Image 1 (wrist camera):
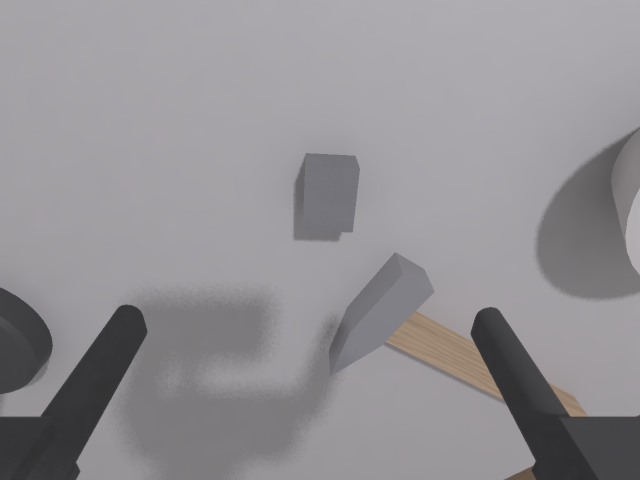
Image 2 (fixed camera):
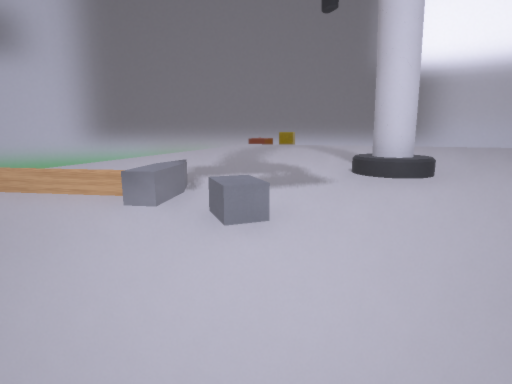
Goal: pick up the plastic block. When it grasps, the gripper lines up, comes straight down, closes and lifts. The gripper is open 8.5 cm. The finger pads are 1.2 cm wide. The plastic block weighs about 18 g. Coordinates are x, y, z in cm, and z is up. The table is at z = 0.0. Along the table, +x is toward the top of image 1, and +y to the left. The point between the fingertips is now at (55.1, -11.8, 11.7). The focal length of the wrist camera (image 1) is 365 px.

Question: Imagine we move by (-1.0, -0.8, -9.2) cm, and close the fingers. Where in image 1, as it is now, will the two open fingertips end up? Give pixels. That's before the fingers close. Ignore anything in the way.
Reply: (242, 207) and (414, 210)

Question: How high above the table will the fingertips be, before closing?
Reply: 2.5 cm

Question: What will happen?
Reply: The fingers miss it, and close on air.

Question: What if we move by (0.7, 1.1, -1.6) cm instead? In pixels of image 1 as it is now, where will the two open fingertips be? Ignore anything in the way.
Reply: (125, 263) and (418, 265)

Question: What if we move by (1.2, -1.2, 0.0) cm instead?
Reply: (185, 280) and (531, 283)

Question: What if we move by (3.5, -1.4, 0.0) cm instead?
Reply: (174, 192) and (569, 197)
